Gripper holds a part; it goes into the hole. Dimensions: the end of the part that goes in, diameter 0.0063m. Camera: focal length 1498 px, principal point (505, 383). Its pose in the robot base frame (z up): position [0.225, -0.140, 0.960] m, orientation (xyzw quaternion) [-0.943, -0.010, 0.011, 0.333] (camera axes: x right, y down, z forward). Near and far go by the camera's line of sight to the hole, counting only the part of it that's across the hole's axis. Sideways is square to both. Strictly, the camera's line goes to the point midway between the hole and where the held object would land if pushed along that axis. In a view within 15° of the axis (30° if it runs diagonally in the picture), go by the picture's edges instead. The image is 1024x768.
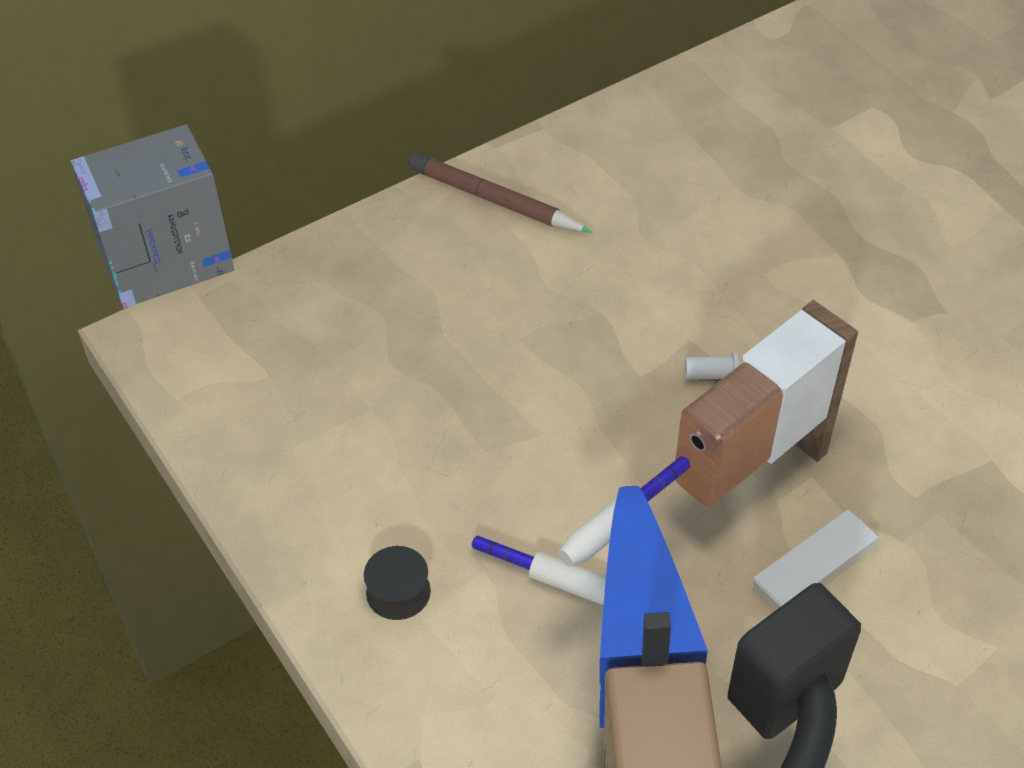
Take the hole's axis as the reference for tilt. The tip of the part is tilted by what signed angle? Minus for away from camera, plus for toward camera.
-3°
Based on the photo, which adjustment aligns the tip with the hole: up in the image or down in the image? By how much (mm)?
Up, 3 mm
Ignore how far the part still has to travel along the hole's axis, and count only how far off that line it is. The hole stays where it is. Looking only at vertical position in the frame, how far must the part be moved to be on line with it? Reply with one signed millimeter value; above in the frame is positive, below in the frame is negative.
+3 mm
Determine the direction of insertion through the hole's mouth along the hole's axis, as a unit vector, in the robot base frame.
[0.72, 0.69, 0.00]
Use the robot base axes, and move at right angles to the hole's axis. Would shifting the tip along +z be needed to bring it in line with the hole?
Yes
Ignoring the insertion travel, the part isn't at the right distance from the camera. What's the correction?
Bring it closer to the camera.
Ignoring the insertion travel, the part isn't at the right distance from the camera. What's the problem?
It's too far from the camera.
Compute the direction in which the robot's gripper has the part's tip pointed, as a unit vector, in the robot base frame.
[0.70, 0.71, -0.05]
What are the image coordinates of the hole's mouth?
(697, 442)
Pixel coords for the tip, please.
(686, 461)
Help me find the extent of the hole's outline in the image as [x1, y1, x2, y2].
[691, 435, 704, 449]
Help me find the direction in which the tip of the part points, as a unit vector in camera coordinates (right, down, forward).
[0.72, -0.51, 0.46]
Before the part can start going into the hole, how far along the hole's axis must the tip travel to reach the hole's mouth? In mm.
6 mm
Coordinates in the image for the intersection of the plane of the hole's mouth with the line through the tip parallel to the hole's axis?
(696, 452)
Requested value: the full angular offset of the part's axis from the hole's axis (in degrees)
3 deg
